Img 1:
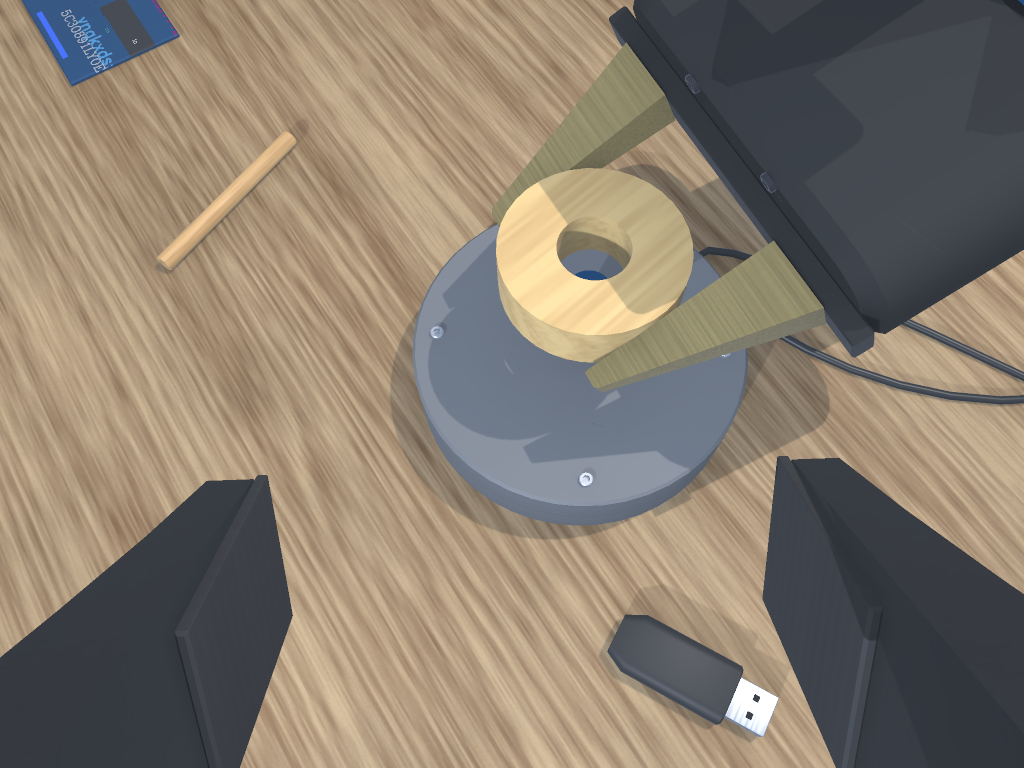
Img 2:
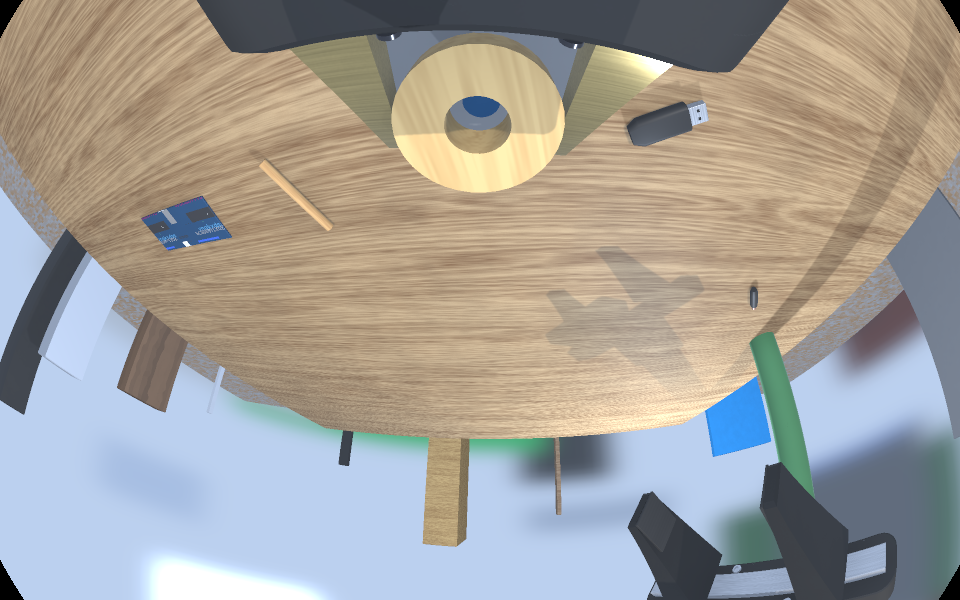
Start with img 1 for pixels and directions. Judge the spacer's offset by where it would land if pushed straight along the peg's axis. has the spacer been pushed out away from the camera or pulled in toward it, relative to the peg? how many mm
pushed out away from the camera, 1 mm
